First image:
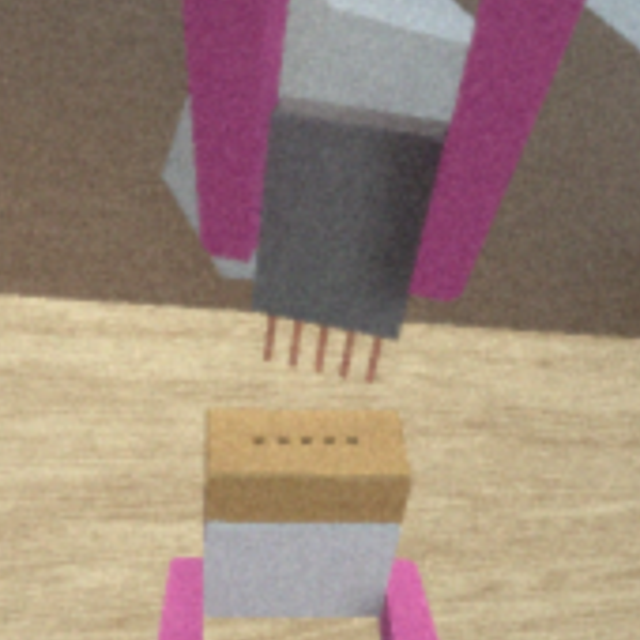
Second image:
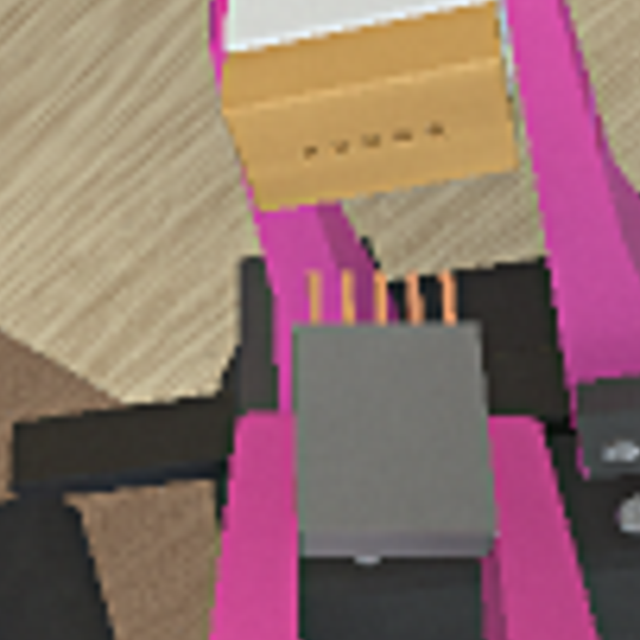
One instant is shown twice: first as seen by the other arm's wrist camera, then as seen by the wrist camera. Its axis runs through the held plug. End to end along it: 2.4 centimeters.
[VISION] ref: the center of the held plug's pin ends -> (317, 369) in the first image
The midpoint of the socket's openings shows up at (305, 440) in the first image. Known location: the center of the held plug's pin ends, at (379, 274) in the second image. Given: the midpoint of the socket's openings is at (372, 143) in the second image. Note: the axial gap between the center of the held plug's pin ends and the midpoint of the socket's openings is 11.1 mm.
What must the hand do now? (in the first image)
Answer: Tilt the held plug's tail end 2 degrees to the left, pivoting on its leading end. Twist it 16 degrees anticlockwise, as seen from its tail end. Move the held plug 3 mm further from the camera. Then push it straight in.

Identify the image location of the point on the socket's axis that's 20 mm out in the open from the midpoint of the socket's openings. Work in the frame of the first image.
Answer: (326, 269)

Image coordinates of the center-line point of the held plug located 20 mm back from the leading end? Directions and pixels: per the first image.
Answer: (352, 165)

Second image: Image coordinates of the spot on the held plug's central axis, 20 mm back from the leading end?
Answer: (392, 496)

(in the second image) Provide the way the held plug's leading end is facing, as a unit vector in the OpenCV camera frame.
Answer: [0.01, -0.85, 0.52]

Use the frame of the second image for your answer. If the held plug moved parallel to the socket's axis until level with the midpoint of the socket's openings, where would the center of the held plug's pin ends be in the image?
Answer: (378, 170)

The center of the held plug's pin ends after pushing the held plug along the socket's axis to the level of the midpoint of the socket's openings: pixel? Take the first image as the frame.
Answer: (306, 458)
